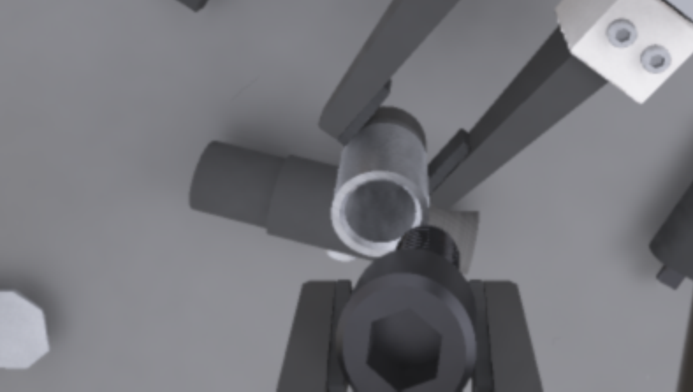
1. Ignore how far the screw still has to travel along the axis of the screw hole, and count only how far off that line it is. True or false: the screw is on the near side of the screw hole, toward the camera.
False

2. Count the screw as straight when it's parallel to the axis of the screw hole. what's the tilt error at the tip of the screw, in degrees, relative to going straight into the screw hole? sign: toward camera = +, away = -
-18.7°

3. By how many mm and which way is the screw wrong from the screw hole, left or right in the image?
8.6 mm right

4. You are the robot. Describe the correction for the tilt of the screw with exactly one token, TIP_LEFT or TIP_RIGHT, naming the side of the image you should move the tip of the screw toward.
TIP_LEFT
